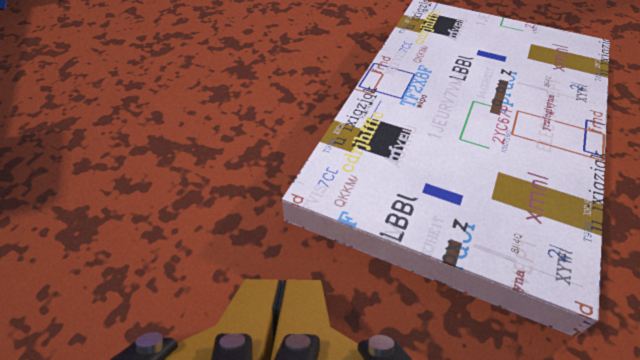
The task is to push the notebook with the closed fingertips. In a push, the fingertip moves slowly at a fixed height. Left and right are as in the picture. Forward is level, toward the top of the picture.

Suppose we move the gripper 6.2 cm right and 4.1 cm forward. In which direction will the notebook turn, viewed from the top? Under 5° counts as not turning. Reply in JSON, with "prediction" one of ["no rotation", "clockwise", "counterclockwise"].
{"prediction": "counterclockwise"}
